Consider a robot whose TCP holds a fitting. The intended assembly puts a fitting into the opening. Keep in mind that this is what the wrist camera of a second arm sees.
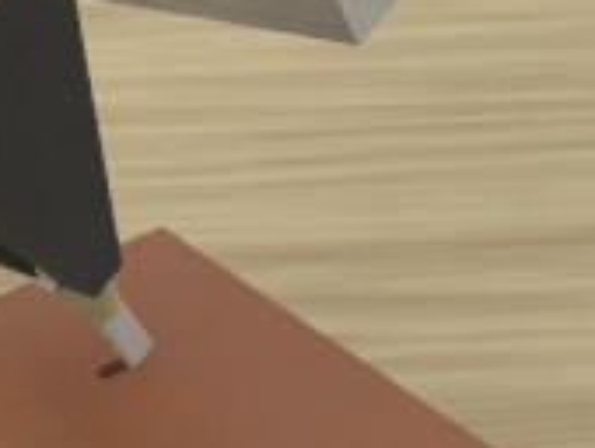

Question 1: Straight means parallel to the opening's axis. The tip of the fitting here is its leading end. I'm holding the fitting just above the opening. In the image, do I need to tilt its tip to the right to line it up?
No
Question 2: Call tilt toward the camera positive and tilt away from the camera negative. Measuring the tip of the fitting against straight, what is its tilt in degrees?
-9°
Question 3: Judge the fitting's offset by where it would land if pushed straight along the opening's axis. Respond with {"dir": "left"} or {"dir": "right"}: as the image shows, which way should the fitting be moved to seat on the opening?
{"dir": "left"}
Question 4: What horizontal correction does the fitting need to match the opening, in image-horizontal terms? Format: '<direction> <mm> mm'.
left 2.8 mm
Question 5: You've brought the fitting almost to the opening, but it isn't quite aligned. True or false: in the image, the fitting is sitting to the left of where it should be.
False
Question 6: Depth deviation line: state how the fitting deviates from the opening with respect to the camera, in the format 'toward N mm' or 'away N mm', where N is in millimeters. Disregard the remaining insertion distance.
away 1.0 mm
